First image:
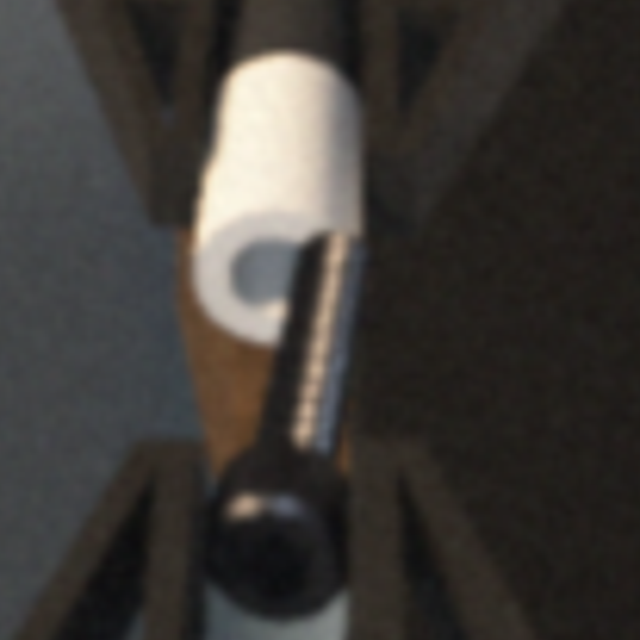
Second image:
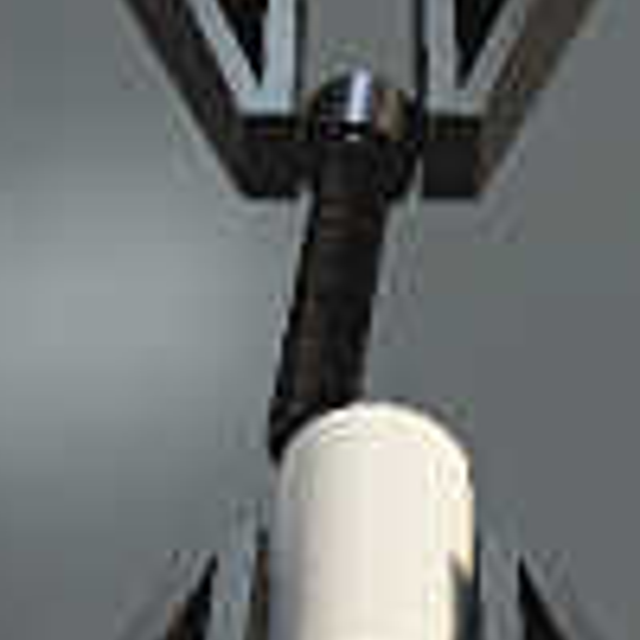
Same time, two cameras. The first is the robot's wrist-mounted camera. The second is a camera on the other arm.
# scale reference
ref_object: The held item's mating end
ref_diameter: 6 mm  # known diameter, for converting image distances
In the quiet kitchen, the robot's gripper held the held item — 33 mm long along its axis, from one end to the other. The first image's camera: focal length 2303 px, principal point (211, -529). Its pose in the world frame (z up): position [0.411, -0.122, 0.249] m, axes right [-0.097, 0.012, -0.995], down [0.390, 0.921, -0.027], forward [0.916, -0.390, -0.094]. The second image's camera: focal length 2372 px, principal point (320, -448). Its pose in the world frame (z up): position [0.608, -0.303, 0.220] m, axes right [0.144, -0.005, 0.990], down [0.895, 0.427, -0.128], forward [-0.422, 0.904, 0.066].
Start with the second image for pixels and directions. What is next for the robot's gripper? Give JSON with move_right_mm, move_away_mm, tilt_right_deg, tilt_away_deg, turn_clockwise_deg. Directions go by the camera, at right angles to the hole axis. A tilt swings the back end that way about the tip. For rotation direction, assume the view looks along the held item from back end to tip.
{"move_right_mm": 4.6, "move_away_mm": 1.7, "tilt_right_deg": -5, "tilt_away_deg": 6, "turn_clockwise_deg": 0}
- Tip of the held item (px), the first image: (334, 261)
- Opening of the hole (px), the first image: (276, 277)
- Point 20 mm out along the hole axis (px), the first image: (260, 470)
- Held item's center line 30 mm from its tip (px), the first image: (280, 531)
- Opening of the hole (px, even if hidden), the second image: (374, 480)
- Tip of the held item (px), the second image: (307, 449)
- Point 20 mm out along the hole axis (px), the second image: (381, 281)
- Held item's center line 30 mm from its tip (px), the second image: (359, 143)
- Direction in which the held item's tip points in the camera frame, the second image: [-0.13, 0.46, -0.88]
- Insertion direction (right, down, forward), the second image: [-0.05, 0.38, -0.92]
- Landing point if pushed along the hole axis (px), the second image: (306, 455)
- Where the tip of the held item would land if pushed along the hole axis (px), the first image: (334, 257)

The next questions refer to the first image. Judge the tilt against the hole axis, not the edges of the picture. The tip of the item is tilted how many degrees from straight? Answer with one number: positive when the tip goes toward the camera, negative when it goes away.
-5°

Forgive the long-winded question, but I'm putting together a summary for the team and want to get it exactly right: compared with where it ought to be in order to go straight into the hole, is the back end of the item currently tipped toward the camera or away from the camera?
Toward

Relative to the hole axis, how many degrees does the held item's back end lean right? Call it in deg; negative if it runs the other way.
-5

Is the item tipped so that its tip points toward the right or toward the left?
Its tip points toward the right.
